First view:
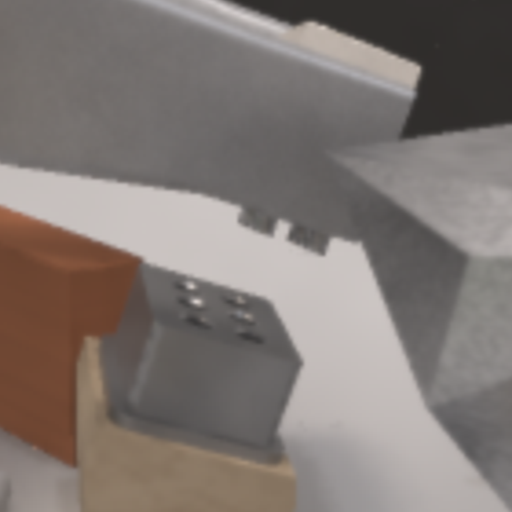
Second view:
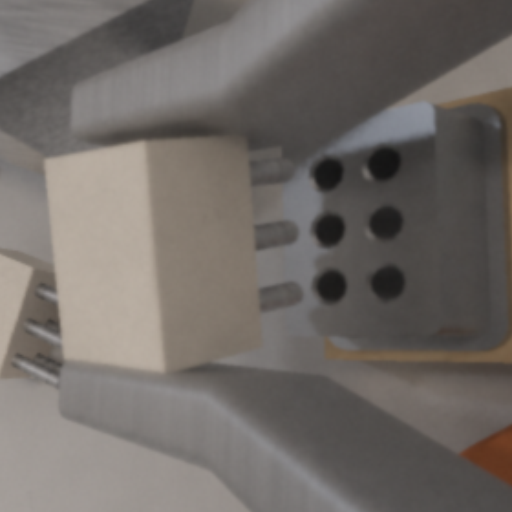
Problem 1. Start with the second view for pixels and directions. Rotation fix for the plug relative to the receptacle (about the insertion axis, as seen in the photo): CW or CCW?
CCW

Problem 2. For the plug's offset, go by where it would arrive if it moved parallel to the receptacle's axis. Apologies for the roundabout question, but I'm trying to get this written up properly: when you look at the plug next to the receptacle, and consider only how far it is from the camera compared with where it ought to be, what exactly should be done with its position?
Move it closer to the camera

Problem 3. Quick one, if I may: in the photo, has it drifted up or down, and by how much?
Down, 2.6 mm

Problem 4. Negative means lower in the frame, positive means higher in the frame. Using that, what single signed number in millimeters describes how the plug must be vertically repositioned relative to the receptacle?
+2.6 mm

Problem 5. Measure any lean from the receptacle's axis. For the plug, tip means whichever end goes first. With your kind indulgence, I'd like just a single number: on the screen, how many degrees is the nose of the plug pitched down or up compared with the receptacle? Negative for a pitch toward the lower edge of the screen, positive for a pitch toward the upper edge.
+11°

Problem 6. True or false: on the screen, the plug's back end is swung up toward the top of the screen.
False

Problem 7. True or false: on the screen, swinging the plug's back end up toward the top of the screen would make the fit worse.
False
